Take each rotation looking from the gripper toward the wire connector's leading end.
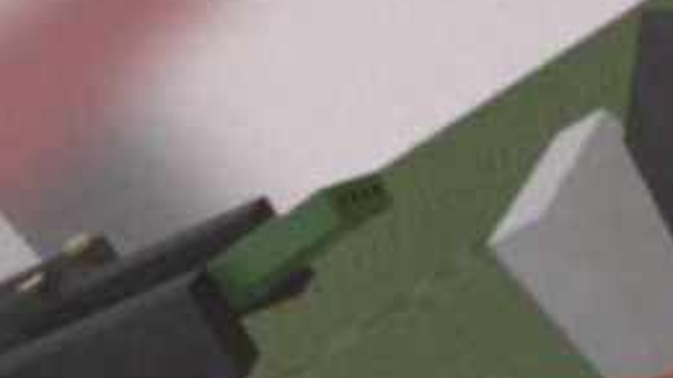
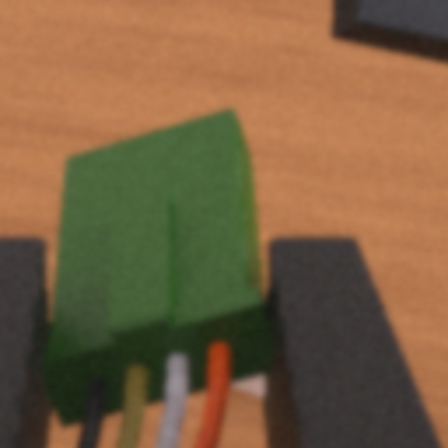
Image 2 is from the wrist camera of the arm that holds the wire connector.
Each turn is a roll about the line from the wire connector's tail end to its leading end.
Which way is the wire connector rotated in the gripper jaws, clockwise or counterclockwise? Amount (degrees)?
18.8 deg counterclockwise
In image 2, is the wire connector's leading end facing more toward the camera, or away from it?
away
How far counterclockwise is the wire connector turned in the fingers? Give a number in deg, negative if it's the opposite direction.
18.8
